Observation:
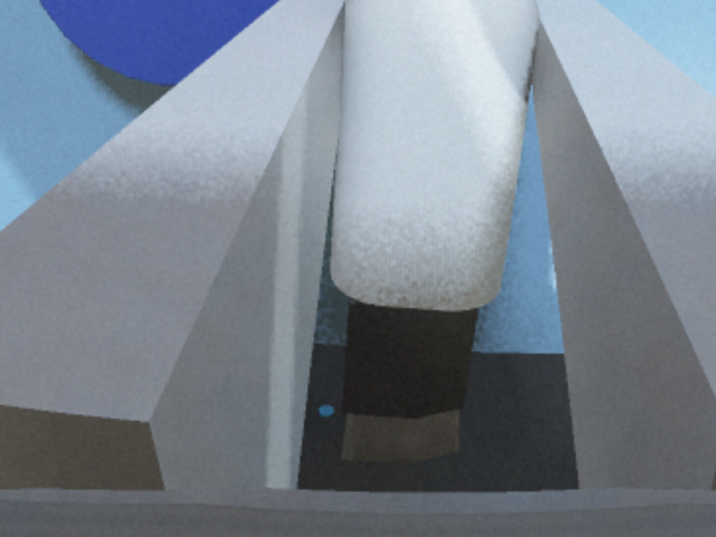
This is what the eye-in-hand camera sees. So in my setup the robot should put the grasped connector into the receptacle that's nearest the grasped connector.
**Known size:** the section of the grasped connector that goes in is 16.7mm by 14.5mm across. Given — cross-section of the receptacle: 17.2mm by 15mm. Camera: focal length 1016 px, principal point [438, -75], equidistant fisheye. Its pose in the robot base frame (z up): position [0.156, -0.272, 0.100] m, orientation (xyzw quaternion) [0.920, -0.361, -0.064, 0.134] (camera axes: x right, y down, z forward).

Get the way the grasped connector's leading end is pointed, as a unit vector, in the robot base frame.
[-0.75, -0.67, 0.00]

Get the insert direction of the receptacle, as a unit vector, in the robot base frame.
[-0.71, -0.70, 0.00]

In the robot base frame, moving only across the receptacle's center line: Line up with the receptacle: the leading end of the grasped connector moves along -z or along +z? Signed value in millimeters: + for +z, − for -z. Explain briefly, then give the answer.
Move right ≈ -0.1 mm, along [0.70, -0.71, -0.03]
Move to the far side ≈ 3.4 mm, along [-0.02, 0.02, -1.00]
z: -0.1 × -0.03 + 3.4 × -1.0 = -3.4 mm
Final answer: -3.4

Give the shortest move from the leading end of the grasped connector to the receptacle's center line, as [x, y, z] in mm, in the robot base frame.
[-0.1, 0.1, -3.4]

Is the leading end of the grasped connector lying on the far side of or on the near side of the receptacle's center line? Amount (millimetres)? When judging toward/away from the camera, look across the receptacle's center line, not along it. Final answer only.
3.4 mm to the near side

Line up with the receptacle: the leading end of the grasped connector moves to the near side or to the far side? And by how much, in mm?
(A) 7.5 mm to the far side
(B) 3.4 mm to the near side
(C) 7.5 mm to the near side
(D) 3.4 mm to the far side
D

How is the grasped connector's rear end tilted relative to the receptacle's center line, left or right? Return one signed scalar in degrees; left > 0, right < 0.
-3

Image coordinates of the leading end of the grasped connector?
[404, 373]

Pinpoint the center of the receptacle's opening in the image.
[402, 417]

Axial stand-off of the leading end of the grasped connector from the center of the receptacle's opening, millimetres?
11.3 mm

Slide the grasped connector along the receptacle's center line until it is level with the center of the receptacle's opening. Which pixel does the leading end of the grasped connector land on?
[403, 434]
